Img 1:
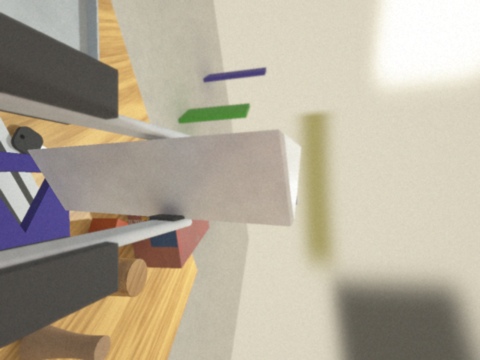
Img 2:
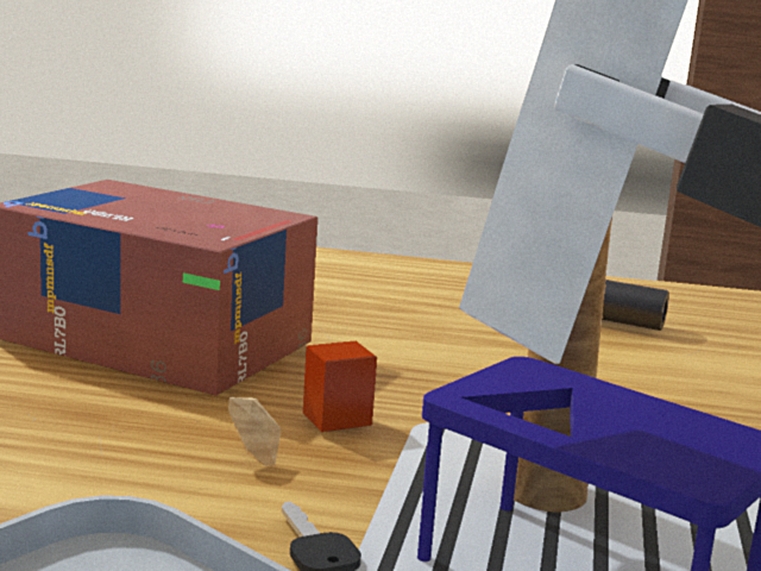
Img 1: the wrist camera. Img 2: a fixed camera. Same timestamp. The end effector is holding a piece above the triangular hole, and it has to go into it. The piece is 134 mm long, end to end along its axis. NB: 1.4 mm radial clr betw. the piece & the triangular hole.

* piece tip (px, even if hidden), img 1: [64, 172]
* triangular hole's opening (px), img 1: [24, 191]
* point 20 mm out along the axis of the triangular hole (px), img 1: [51, 191]
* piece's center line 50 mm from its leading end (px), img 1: [127, 171]
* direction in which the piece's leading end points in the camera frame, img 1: [-0.92, 0.00, 0.39]
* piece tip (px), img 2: [525, 331]
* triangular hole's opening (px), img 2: [534, 406]
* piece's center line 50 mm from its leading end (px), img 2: [575, 184]
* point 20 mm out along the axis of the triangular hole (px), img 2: [541, 349]
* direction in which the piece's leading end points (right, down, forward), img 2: [-0.25, 0.90, 0.37]
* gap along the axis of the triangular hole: 28.2 mm
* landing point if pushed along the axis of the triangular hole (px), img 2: [515, 414]
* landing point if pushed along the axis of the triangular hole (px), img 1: [25, 174]
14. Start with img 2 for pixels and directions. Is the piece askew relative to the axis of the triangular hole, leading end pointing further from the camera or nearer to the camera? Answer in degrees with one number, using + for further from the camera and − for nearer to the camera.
4
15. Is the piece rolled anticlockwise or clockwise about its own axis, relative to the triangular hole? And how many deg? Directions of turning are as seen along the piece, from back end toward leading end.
0 deg
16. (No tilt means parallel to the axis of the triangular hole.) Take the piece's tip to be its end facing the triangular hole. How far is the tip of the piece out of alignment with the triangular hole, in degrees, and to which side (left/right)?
11 degrees, left
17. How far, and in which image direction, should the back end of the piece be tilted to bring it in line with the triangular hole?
11° to the left
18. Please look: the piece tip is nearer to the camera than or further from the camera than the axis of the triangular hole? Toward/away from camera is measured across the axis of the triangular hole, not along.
nearer
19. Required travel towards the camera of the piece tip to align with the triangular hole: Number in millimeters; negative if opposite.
-8.9
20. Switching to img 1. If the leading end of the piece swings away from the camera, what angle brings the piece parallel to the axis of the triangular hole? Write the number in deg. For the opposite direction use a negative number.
-12
